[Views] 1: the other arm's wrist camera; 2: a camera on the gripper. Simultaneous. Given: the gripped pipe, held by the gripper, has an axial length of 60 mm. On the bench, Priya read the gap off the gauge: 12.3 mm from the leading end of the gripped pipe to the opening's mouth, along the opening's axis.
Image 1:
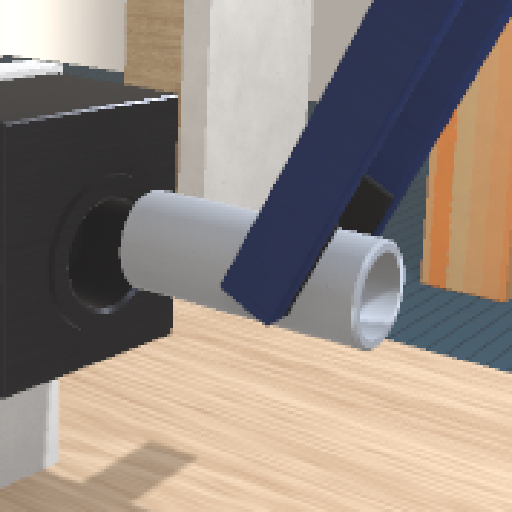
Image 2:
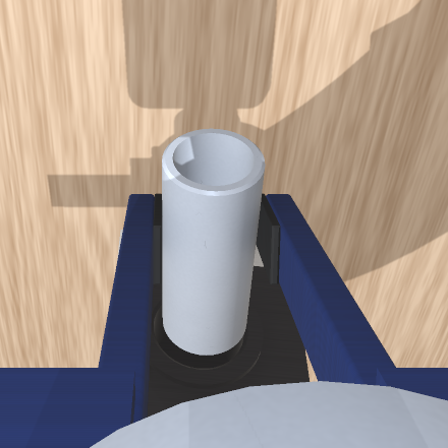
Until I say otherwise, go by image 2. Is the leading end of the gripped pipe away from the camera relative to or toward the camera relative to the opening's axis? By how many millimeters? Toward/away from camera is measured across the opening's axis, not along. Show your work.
Image 2: leading end at (204, 319), opening at (199, 326)
Image 1: leading end at (150, 239), opening at (112, 254)
Let g be the gap along the axis, d the offset away from image 2's camera, and s the offset to the right in image 2
s ≈ 1.1 mm
In image 2 it looks 2.2 mm out along the axis: 0.6 g + 0.8 d = 2.2
In image 1 it looks -6.0 mm across the axis (down is positive): 0.97 d + 0.22 s = -6.0
Solving: g = 12.2 mm, d = -6.4 mm
So: toward, 6.4 mm
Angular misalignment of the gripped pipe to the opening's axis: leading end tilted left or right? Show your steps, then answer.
Leading end at (204, 319)
50 mm back along its center line: (211, 189)
If it were straight, that would be at (233, 191)
The difference has a component of 21.3 px left
At about 4.23 px/mm, that's 21.3 / 4.23 = 5.0 mm
Its back end leans asin(5.0 / 50) = 6° that way, so its leading end points right
So: right
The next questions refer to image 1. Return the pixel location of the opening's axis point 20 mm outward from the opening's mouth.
(174, 273)
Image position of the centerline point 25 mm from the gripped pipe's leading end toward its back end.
(240, 261)
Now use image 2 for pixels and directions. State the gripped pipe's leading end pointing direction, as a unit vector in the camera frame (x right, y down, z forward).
[0.00, 0.78, 0.63]
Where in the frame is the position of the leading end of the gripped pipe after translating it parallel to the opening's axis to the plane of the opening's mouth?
(198, 344)
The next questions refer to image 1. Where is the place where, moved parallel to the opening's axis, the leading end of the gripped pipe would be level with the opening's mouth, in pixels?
(113, 228)
